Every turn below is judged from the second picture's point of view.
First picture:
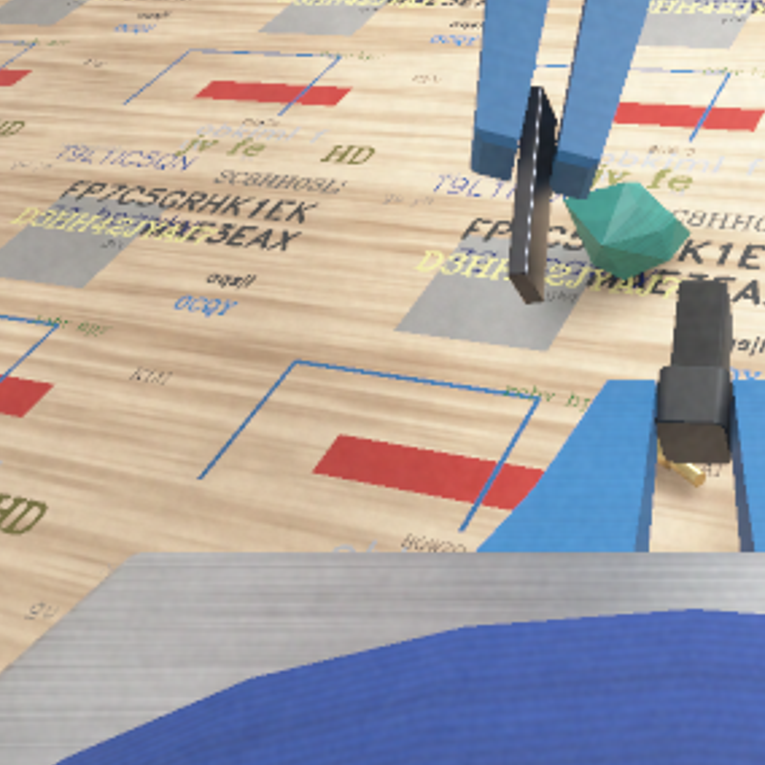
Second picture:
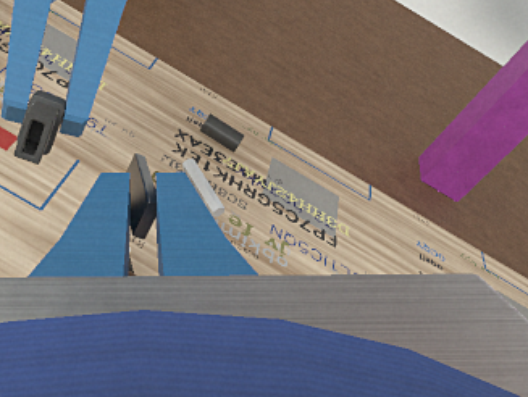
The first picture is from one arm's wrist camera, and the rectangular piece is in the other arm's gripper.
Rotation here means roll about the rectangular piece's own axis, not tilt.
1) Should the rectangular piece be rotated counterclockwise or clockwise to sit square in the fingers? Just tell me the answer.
counterclockwise
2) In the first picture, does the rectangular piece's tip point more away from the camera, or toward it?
toward
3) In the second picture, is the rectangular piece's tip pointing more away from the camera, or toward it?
away
